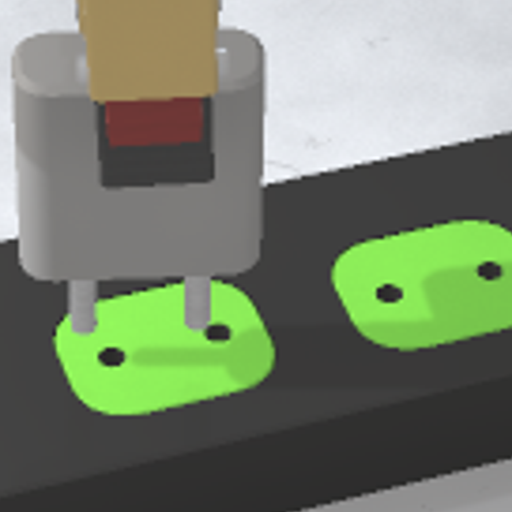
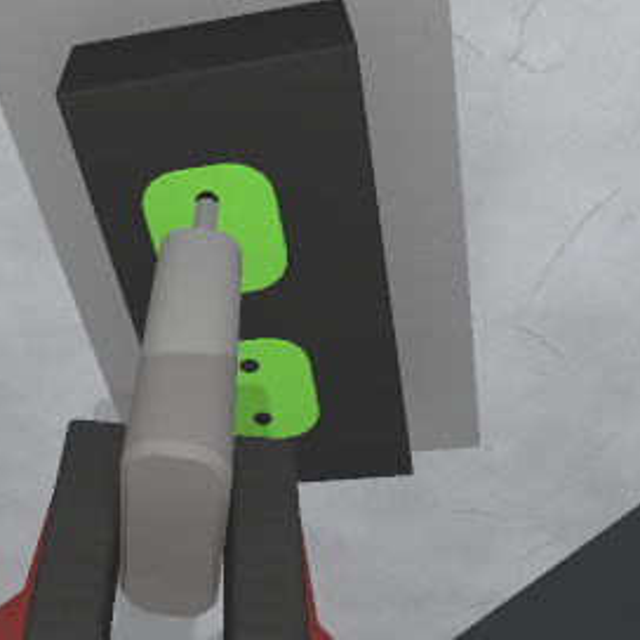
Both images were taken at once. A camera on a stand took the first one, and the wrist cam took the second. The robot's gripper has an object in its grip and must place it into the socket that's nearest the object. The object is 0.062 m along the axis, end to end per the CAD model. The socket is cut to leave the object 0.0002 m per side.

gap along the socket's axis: 0.0074 m
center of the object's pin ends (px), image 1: (140, 325)
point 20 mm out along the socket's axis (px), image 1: (165, 260)
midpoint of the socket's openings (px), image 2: (215, 234)
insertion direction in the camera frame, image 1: [-0.06, 0.76, 0.64]
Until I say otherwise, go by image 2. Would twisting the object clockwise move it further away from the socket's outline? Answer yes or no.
Yes
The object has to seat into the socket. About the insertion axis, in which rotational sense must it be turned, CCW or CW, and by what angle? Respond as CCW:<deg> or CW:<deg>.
CCW:15
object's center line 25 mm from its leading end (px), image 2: (193, 335)
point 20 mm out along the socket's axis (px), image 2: (214, 303)
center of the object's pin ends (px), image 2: (204, 241)
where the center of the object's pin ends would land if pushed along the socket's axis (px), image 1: (140, 356)
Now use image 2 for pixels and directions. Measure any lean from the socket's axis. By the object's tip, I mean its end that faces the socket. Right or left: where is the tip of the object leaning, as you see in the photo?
right
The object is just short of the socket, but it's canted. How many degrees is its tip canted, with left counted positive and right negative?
-3°
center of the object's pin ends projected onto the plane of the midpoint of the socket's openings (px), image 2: (205, 218)
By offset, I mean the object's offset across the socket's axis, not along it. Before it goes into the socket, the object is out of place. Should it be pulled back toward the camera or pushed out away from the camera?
Pushed out
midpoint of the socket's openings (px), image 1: (165, 344)
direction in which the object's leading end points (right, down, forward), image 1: [-0.06, 0.73, 0.68]
